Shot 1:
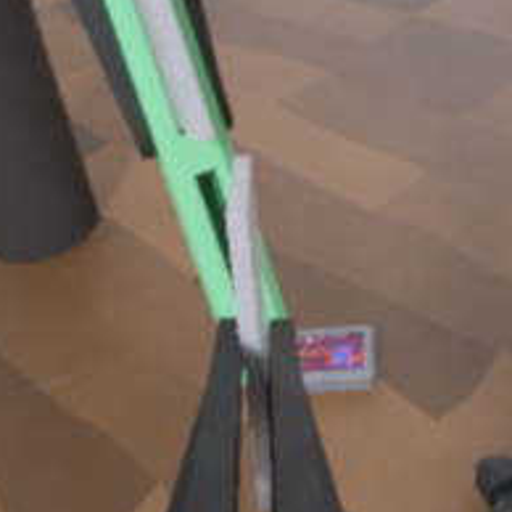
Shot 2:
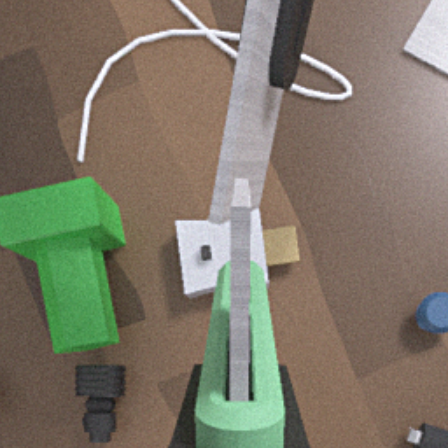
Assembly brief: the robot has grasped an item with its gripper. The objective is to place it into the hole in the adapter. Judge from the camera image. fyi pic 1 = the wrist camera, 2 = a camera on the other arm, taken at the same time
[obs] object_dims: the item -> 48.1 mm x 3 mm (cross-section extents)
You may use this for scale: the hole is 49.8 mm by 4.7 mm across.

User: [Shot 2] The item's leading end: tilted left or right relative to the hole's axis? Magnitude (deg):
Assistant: Left, 11 degrees
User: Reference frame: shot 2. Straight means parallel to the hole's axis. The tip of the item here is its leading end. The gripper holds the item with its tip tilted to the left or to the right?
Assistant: The tip is tilted to the left.
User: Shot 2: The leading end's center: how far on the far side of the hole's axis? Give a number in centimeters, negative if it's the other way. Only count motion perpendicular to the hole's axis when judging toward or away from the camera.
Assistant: -0.49
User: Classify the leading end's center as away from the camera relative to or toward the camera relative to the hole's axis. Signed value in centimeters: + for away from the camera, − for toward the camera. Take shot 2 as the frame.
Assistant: -0.49
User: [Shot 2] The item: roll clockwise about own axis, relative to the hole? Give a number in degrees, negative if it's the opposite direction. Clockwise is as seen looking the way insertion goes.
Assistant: +12
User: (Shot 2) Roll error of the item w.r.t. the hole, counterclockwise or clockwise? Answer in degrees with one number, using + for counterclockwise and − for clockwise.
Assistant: -12
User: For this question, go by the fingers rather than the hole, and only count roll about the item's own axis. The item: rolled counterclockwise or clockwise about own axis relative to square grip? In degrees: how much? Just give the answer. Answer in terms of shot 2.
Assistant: Counterclockwise, 6 degrees
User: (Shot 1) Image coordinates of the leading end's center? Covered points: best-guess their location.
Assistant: [254, 276]
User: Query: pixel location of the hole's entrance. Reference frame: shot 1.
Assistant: [242, 279]
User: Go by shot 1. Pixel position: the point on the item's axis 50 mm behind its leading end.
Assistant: [253, 370]
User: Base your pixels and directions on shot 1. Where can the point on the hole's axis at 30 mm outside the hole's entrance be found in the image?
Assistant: [267, 314]
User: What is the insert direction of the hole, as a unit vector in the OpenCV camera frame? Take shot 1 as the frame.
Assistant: [-0.16, -0.28, 0.95]
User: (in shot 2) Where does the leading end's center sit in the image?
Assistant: [236, 214]
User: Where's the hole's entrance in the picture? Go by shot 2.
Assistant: [240, 279]
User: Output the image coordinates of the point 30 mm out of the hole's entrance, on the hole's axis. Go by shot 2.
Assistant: [241, 169]
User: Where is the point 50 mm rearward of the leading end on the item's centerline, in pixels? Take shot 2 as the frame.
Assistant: [277, 3]
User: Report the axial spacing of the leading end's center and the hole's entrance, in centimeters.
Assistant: 1.88 cm
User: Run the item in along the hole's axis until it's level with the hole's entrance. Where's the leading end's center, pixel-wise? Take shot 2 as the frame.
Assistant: [236, 283]
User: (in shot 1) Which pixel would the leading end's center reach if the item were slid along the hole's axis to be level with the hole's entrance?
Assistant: [239, 257]
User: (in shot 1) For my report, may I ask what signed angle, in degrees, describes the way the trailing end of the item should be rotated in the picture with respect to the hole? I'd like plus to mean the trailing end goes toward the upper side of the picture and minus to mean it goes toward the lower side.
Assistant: +3°
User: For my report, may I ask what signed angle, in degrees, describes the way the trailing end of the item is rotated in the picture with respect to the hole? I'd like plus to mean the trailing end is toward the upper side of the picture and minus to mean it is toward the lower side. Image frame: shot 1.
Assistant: -3°
